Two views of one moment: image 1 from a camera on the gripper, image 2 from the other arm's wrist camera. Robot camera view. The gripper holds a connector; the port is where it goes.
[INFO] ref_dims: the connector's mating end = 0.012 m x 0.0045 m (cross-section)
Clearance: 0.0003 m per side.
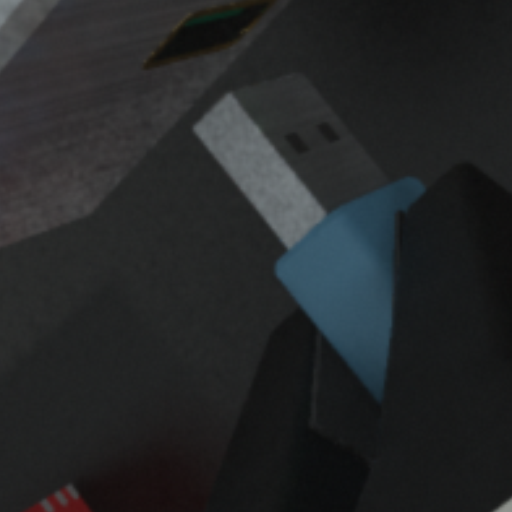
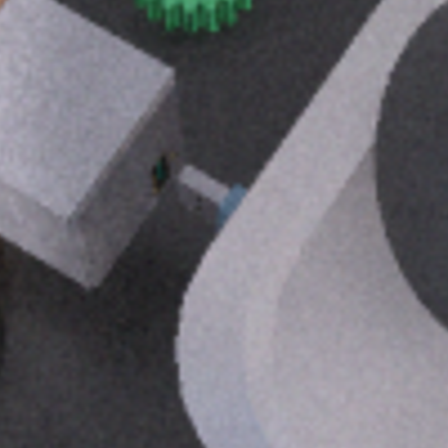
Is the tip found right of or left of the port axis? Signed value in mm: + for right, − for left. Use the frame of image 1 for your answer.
-1.2
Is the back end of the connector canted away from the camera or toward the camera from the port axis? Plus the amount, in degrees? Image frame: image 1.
0°
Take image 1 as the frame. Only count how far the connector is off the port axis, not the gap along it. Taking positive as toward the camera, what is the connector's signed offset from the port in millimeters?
+1.9 mm
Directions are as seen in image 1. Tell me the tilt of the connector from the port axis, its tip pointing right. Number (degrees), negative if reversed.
0
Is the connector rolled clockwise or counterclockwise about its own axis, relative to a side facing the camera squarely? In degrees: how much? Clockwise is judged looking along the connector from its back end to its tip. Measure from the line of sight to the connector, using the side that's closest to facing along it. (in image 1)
Counterclockwise, 28°
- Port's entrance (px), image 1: [212, 30]
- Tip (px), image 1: [247, 98]
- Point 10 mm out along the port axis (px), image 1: [292, 129]
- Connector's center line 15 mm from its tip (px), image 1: [369, 249]
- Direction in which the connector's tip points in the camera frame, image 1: [-0.62, -0.78, 0.03]
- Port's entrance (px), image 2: [160, 173]
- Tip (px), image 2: [182, 183]
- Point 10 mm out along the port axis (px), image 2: [196, 195]
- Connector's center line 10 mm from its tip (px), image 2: [219, 205]
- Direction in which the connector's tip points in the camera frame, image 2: [-0.84, -0.53, 0.12]
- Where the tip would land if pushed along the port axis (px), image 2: [159, 169]
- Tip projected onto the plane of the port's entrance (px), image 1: [196, 34]
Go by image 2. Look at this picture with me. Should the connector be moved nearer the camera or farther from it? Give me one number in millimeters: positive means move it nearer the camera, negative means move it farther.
-2.2 mm
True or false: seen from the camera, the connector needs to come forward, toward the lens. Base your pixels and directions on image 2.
False
